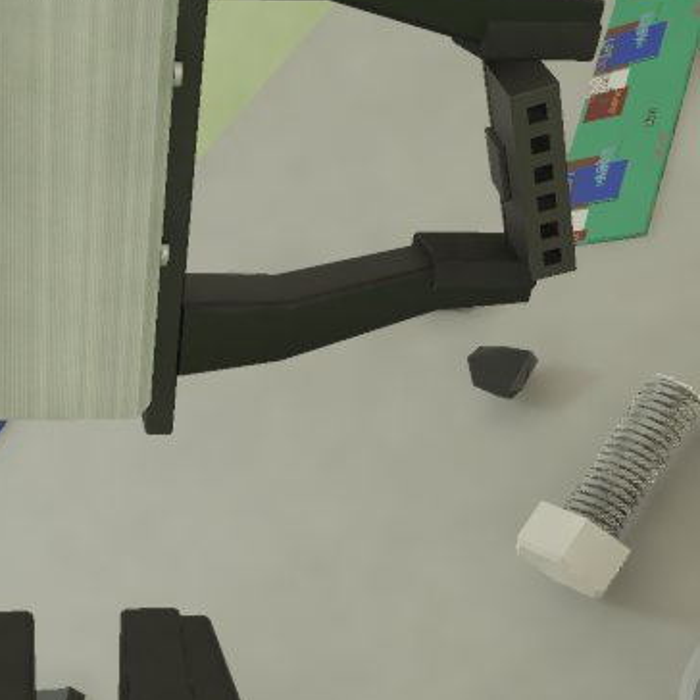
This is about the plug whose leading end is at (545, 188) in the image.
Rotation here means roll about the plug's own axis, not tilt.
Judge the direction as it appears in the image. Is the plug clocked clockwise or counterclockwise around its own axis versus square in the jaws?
counterclockwise

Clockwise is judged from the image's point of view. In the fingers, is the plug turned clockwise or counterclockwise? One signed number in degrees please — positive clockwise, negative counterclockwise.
-20
